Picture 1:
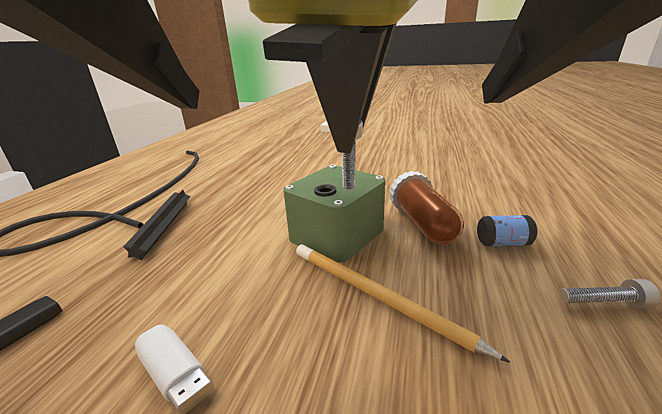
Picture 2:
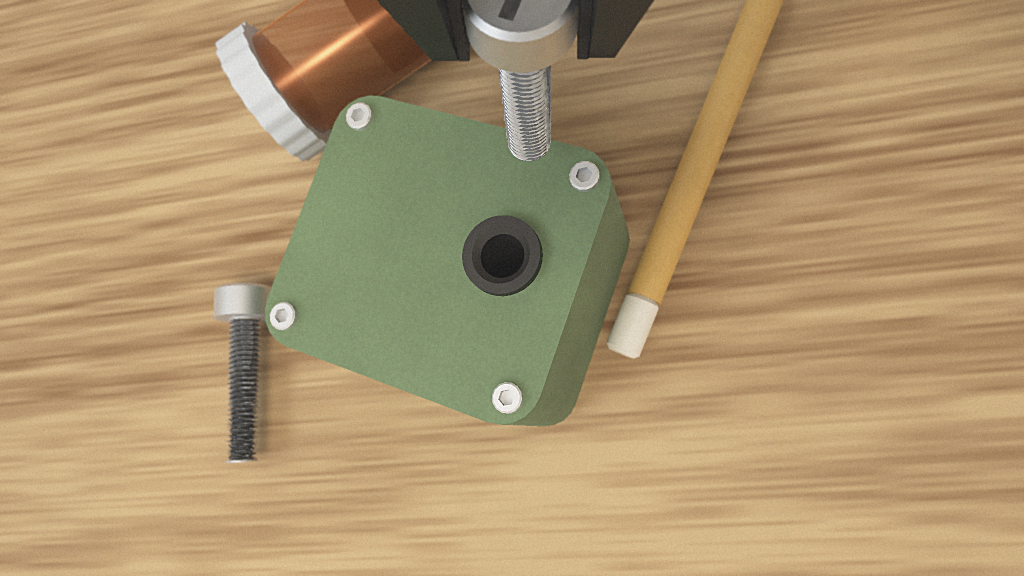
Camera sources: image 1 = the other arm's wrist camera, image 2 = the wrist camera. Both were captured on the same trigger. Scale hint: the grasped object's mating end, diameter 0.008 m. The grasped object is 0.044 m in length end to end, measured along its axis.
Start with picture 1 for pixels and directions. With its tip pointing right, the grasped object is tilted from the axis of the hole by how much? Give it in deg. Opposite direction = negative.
0

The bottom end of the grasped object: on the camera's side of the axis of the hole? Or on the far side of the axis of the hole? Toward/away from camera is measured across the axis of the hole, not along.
Camera's side

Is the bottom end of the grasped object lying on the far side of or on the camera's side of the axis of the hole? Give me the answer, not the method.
Camera's side

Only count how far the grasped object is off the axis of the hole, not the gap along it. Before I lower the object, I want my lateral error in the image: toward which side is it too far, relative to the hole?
The right.

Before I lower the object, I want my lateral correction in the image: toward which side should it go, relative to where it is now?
The left.

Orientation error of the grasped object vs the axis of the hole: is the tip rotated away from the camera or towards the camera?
Away

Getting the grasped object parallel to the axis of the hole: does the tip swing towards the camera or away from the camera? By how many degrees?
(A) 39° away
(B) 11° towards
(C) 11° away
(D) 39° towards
B
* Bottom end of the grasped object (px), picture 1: (348, 186)
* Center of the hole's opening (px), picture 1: (325, 188)
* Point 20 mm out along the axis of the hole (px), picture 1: (323, 160)
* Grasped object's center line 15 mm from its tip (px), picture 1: (348, 166)
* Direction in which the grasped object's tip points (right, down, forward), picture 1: [0.03, 0.78, 0.63]
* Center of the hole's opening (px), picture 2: (500, 254)
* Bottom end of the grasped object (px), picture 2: (529, 142)
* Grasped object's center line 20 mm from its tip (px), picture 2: (525, 85)
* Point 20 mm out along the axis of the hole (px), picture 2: (470, 226)
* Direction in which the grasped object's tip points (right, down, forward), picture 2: [0.05, 0.25, 0.97]
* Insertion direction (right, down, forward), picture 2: [0.24, 0.18, 0.96]
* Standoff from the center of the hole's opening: 6 mm
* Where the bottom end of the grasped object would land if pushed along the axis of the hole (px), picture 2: (536, 155)
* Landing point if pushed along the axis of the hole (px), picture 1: (349, 195)

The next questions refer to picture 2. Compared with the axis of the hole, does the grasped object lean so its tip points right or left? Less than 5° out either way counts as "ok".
Left

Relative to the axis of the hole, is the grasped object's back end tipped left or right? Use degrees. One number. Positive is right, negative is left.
11

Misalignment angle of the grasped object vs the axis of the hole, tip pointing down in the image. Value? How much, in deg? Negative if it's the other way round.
4
